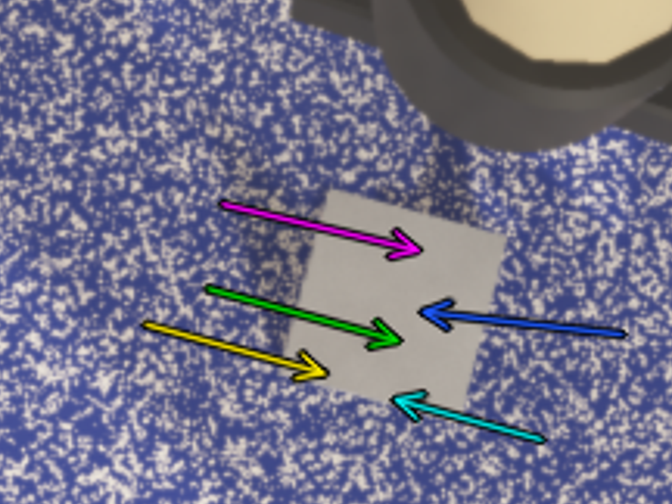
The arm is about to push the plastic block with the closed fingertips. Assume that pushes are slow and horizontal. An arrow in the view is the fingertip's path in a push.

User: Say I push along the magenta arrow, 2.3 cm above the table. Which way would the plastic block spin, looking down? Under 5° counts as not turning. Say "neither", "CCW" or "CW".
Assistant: CW

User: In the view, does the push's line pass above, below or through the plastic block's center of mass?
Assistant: Above it

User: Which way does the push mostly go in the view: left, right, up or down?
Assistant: right
